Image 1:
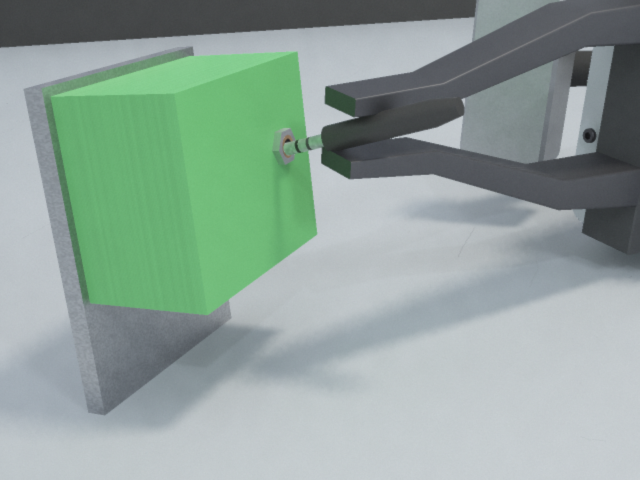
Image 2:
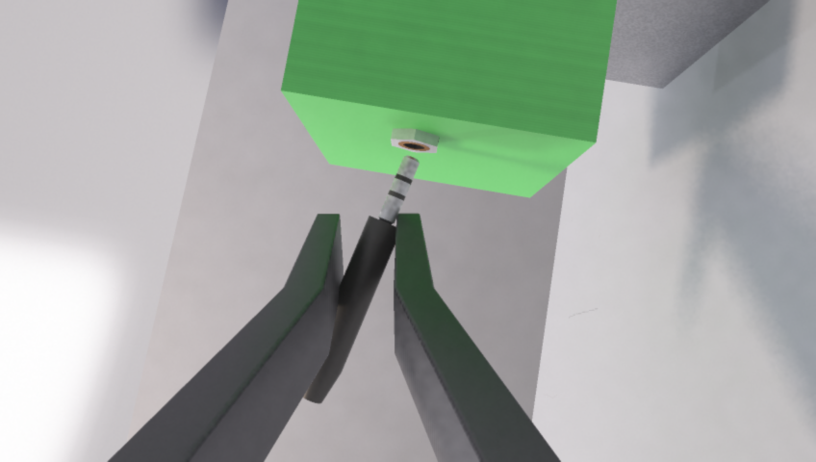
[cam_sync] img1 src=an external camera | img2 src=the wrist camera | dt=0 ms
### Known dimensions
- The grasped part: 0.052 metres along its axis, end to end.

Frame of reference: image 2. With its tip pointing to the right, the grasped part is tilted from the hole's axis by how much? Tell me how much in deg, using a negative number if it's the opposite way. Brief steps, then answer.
Tip at (412, 157)
50 mm back along its center line: (315, 389)
If it were straight, that would be at (368, 410)
The difference has a component of 57.1 px to the left
At about 5.12 px/mm, that's 57.1 / 5.12 = 11.2 mm
Its rear end leans asin(11.2 / 50) = 13° that way, so its tip points to the right
=> 13
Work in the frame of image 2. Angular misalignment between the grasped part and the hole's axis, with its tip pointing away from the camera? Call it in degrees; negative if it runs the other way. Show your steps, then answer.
If it were straight, the grasped part would be seen about 78° from end-on
It's seen about 83° from end-on
Its rear end leans 83 - 78 = 5° further from the camera, so its tip points nearer to the camera
=> -5
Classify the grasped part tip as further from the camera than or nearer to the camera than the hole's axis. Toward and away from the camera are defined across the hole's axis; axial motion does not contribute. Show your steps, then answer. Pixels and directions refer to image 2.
Image 2: tip at (412, 157), hole at (414, 146)
Image 1: tip at (286, 149), hole at (287, 146)
Let g be the gap along the axis, d the offset away from image 2's camera, and s the offset to the right in image 2
s ≈ 0.1 mm
In image 2 it looks 2.3 mm out along the axis: 0.97 g + 0.23 d = 2.3
In image 1 it looks -0.5 mm out along the axis: 0.88 g - 0.47 d + 0.1 s = -0.5
Solving: g = 1.5 mm, d = 3.8 mm
=> further
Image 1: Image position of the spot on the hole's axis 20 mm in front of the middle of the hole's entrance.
(354, 146)
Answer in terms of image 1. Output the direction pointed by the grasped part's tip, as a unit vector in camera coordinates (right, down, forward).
[-0.81, 0.14, 0.57]
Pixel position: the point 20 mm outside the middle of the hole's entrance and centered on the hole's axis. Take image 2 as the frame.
(396, 247)
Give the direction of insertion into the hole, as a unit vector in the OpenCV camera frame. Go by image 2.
[0.17, -0.98, 0.09]
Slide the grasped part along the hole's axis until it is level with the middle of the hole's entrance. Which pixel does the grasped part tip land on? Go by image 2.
(413, 150)
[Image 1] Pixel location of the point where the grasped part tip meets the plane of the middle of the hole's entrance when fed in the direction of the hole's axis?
(281, 149)
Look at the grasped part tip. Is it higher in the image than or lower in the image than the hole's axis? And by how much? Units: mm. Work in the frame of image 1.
0.9 mm lower
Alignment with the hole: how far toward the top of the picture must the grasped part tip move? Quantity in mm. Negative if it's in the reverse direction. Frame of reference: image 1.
0.9
